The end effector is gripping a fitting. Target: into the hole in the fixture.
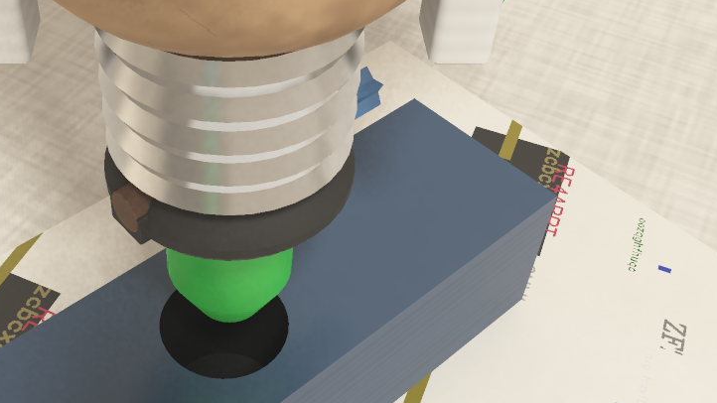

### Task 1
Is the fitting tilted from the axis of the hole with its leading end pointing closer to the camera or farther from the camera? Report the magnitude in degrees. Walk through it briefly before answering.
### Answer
If it were straight, the fitting would be seen about 38° from end-on
It's seen about 38° from end-on
Its top leans 38 - 38 = 0°
Answer: 0°

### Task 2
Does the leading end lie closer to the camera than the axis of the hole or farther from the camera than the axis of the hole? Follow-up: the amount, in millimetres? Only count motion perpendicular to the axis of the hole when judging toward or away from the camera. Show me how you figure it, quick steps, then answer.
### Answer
Leading end at (229, 294), hole at (224, 322)
Gap along the axis ≈ 3.1 mm
Pushed straight in, it lands at (229, 307)
Its miss has a component of 14.9 px farther from the camera
Scale that way ≈ 5.76 px/mm
Offset = 14.9 / 5.76 = 2.6 mm
Answer: 2.6 mm farther
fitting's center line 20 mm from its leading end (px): (229, 196)
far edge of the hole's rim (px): (224, 272)
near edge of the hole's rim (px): (224, 378)
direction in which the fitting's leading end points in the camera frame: [0.00, 0.73, 0.68]
